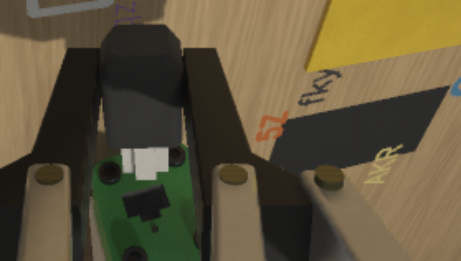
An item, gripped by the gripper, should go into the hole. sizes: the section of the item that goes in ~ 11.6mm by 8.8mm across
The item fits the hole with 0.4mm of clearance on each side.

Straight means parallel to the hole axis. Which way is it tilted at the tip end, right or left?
right
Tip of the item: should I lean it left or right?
Left.
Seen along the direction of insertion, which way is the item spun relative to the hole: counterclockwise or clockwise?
It's spun clockwise.
